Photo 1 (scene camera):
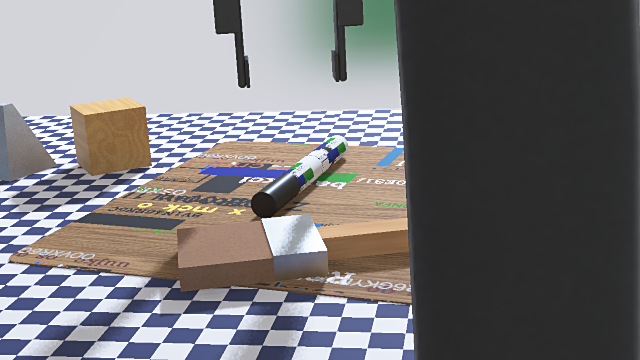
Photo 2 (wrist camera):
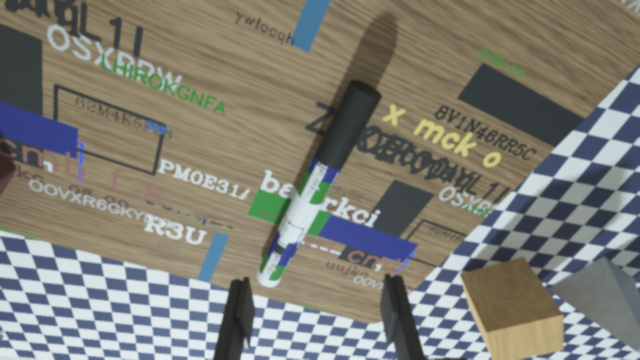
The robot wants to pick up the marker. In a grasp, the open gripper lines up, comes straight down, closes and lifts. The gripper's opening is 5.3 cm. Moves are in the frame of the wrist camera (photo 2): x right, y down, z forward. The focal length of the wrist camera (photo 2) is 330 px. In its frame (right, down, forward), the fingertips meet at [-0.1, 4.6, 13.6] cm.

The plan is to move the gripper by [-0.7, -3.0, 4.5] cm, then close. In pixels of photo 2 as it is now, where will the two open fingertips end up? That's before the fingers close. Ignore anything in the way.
[257, 209] and [354, 207]

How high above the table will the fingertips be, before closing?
1.3 cm

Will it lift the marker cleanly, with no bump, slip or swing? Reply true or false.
false

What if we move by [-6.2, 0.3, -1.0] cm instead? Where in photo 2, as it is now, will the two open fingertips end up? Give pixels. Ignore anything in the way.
[84, 310] and [224, 306]

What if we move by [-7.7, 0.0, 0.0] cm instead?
[65, 293] and [195, 290]

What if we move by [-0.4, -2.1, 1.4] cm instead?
[250, 235] and [367, 232]

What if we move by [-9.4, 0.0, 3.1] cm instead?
[79, 272] and [185, 269]

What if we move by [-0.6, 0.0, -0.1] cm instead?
[238, 294] and [368, 290]

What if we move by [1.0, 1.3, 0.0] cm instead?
[276, 325] and [405, 322]

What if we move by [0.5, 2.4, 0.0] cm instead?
[265, 351] and [394, 348]
